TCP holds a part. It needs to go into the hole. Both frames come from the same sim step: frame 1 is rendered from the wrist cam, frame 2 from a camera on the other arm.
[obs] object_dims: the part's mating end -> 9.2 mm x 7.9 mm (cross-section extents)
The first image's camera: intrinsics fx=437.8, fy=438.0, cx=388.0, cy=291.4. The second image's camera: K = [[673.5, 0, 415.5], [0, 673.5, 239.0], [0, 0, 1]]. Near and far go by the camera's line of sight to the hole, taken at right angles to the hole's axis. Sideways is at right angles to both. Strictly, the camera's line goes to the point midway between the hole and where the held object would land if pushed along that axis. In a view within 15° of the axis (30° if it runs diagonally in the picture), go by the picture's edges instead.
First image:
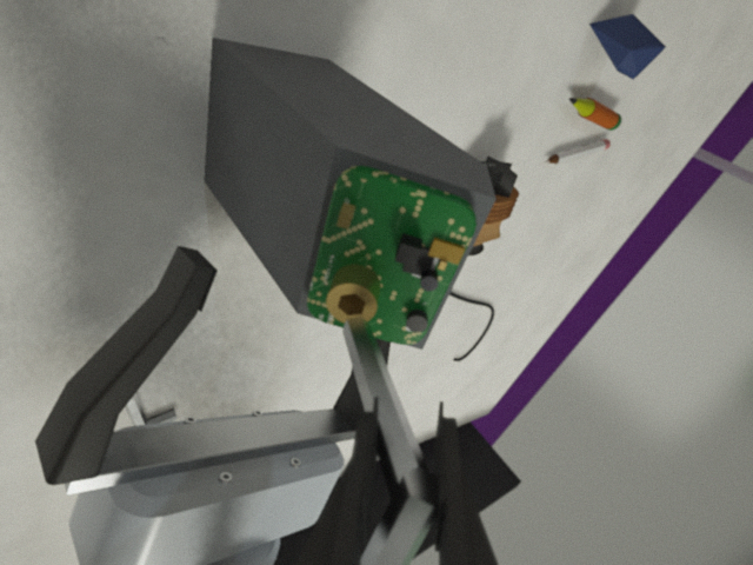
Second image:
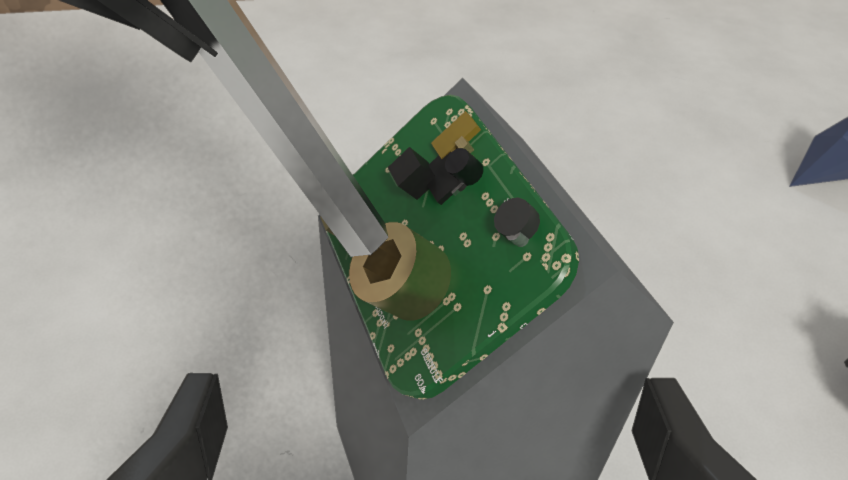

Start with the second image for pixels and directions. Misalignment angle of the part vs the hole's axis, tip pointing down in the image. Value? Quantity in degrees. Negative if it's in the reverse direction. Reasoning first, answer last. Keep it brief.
Tip at (369, 241)
30 mm back along its center line: (280, 115)
If it were straight, that would be at (246, 168)
The difference has a component of 64.0 px up in the image
At about 6.3 px/mm, that's 64.0 / 6.3 = 10.2 mm
Its rear end leans asin(10.2 / 30) = 20° that way, so its tip points down in the image
Final answer: 20

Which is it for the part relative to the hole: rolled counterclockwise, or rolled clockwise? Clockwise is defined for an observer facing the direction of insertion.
clockwise

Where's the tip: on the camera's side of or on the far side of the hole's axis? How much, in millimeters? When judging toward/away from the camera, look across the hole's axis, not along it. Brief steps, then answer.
The second image: tip at (369, 241), hole at (381, 261)
The first image: tip at (355, 326), hole at (351, 304)
Let g be the gap along the axis, d the offset away from the second image's camera, and s the offset downward in the second image
s ≈ -2.1 mm
In the second image it looks 3.8 mm out along the axis: 0.72 g + 0.69 d + 0.01 s = 3.8
In the first image it looks 6.5 mm out along the axis: 0.62 g - 0.73 d + 0.3 s = 6.5
Solving: g = 8.1 mm, d = -2.9 mm
Final answer: 2.9 mm to the camera's side
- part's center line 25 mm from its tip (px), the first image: (371, 373)
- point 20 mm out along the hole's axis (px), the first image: (341, 345)
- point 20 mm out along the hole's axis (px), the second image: (311, 220)
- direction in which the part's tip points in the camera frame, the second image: [0.44, 0.68, 0.58]
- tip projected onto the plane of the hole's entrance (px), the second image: (396, 257)
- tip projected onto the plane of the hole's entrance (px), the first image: (359, 311)

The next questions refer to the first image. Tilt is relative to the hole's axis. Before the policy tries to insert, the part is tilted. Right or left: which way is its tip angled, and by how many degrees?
Left, 16 degrees
